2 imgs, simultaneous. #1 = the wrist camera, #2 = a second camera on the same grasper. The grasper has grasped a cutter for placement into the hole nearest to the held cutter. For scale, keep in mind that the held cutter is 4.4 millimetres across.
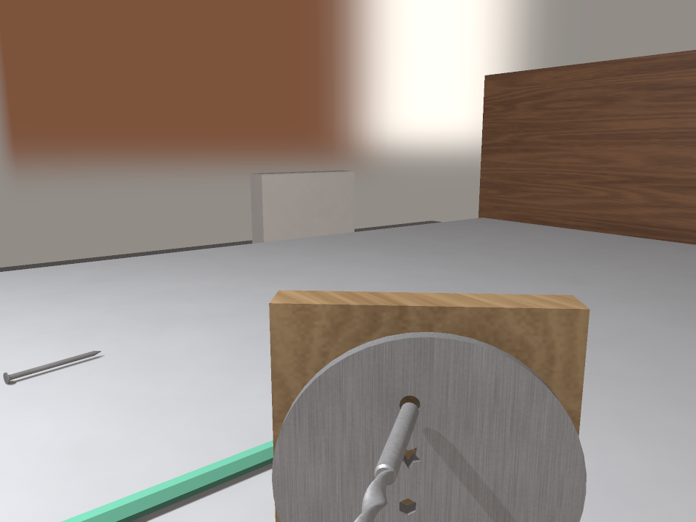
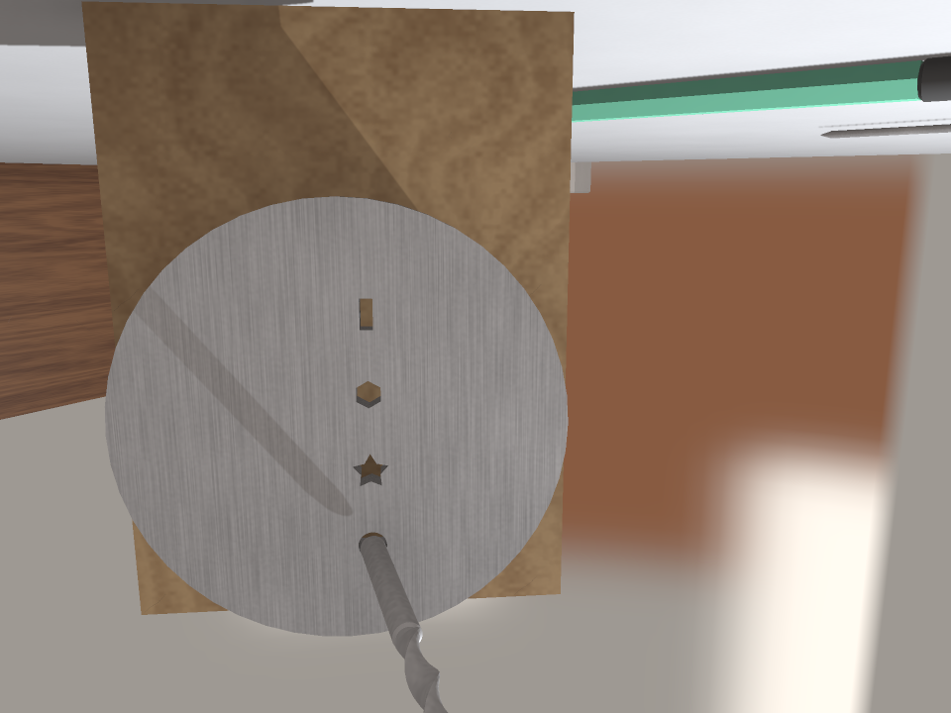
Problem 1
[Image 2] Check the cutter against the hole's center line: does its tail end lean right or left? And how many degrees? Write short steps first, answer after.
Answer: Leading end at [372, 546]
30 mm back along its center line: [408, 639]
If it were straight, that would be at [365, 642]
The difference has a component of 43.0 px right
At about 7.24 px/mm, that's 43.0 / 7.24 = 5.9 mm
Its tail end leans asin(5.9 / 30) = 11° that way, so its leading end points left
=> 11° right
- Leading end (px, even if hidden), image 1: [410, 410]
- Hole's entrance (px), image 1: [409, 405]
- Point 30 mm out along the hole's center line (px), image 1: [415, 474]
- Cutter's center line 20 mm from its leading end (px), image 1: [394, 451]
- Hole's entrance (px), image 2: [372, 545]
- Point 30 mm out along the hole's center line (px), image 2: [366, 640]
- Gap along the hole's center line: 1.5 mm
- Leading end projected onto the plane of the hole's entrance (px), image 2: [372, 542]
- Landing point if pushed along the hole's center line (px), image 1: [410, 407]
